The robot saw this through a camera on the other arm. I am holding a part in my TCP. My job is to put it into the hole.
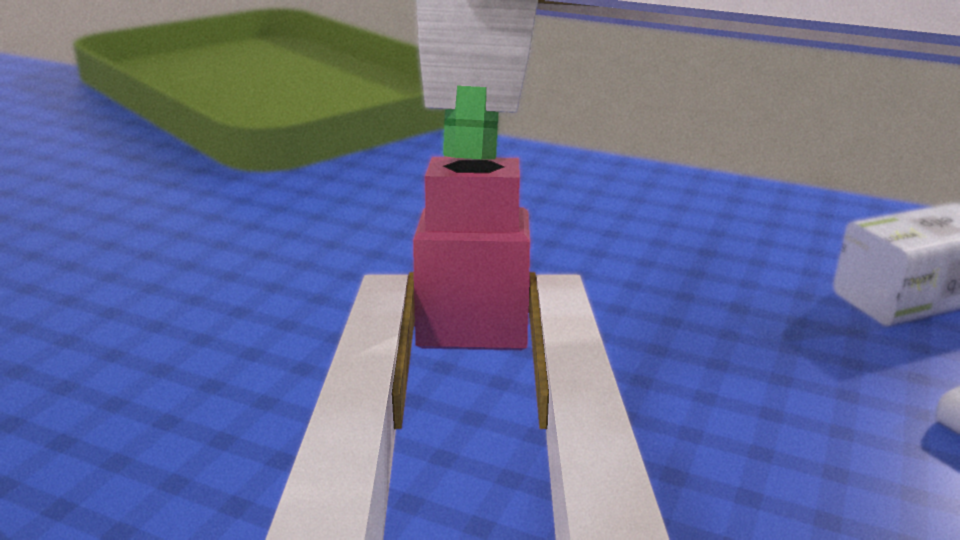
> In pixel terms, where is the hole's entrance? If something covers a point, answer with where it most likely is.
(473, 166)

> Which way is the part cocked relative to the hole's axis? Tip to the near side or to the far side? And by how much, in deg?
near side, 11 degrees

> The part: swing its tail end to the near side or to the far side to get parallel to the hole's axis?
near side

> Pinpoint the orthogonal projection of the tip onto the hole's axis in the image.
(473, 160)

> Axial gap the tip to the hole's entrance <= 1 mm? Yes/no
yes

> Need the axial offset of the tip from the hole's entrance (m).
0.0008 m

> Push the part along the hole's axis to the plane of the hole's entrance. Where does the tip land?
(469, 163)

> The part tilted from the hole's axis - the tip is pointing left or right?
left

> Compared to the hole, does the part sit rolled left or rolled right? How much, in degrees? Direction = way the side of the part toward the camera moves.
left, 2 degrees

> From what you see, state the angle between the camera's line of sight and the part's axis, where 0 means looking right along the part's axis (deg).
88 degrees

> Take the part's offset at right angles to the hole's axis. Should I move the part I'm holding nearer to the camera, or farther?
I should move it nearer.

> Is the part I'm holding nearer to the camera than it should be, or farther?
It's farther than it should be.

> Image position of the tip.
(469, 157)

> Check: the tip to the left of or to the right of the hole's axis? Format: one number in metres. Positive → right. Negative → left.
-0.0006
